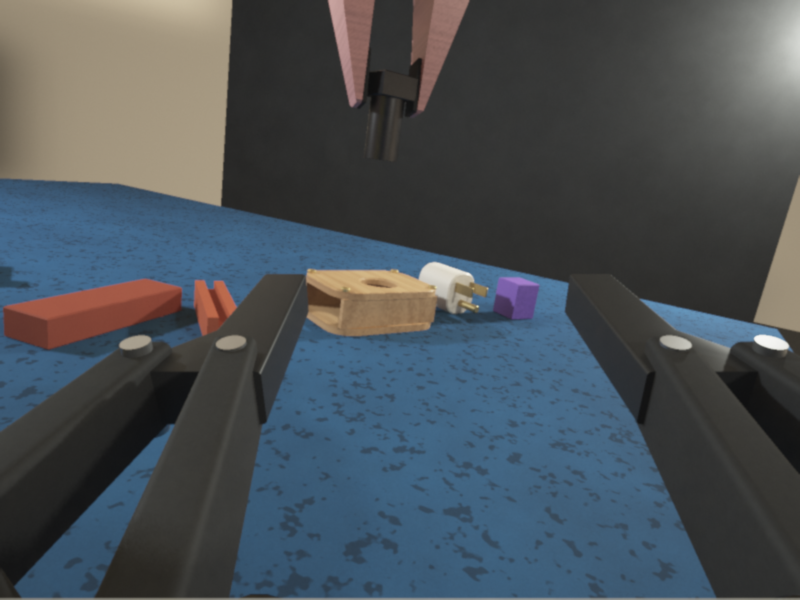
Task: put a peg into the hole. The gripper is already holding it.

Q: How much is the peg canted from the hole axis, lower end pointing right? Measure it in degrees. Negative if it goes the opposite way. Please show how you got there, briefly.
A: Lower end at x=380, y=159
30 mm back along its center line: x=387, y=100
If it were straight, that would be at x=387, y=100
The difference has a component of 0.0 px right
At about 1.95 px/mm, that's 0.0 / 1.95 = 0.0 mm
Its back end leans asin(0.0 / 30) = 0° that way
Answer: 0

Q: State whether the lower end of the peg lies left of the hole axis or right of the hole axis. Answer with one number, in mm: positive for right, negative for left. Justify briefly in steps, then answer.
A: Lower end at x=380, y=159, hole at x=378, y=282
Gap along the axis ≈ 67.5 mm
Pushed straight in, it lands at x=364, y=283
Its miss has a component of 13.9 px left
Scale that way ≈ 1.77 px/mm
Offset = 13.9 / 1.77 = 7.9 mm
Answer: -7.9
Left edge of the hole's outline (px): x=360, y=279
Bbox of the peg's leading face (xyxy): [363, 157, 396, 162]
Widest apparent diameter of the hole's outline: 38 px
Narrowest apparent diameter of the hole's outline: 8 px
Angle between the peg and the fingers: 8 degrees
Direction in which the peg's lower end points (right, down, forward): [-0.14, 0.96, 0.24]
